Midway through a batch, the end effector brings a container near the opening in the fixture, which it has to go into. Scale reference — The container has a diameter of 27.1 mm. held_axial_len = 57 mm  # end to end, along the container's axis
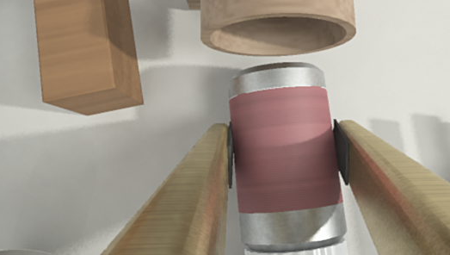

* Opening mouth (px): (277, 38)
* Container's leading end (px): (274, 72)
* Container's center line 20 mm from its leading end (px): (283, 144)
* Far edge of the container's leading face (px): (275, 80)
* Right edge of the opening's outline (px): (345, 35)
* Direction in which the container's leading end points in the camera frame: [-0.10, -0.96, 0.27]
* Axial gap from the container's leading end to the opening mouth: 2 mm
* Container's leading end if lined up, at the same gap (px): (278, 45)
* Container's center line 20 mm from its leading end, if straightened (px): (277, 145)
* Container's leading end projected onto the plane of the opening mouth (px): (274, 66)
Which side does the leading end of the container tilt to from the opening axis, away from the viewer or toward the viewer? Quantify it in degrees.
1° away
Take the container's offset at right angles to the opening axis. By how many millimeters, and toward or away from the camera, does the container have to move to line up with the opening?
29 mm toward the camera.
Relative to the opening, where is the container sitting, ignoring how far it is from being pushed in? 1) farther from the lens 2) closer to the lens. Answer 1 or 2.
1
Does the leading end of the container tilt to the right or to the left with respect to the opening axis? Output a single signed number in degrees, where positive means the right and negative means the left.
-4
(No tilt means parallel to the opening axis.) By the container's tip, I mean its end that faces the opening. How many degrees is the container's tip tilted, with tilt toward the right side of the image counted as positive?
-4°
